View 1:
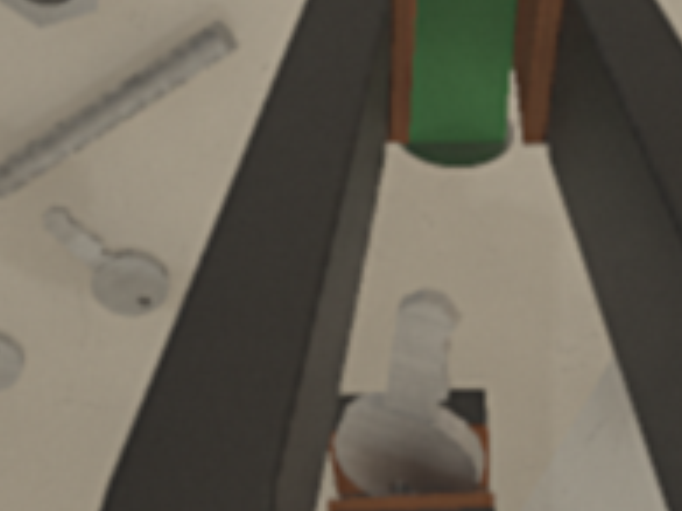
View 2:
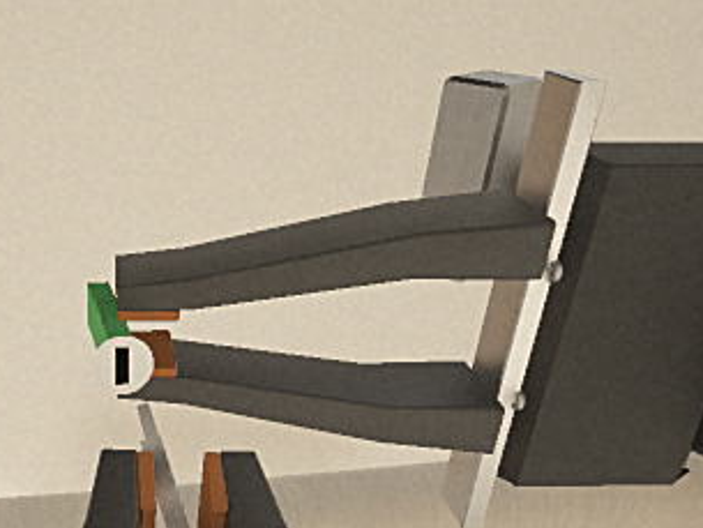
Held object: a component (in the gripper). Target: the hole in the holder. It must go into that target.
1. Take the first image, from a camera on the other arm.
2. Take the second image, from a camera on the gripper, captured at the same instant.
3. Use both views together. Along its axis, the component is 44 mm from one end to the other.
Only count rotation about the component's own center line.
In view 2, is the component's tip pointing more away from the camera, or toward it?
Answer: away

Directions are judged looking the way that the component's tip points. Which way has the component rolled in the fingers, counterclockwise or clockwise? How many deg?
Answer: counterclockwise, 19°

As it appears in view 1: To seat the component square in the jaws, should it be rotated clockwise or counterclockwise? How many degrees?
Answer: counterclockwise, 19°

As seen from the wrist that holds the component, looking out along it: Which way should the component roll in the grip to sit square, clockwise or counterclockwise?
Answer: clockwise

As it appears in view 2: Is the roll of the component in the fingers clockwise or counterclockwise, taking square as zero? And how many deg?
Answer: counterclockwise, 19°
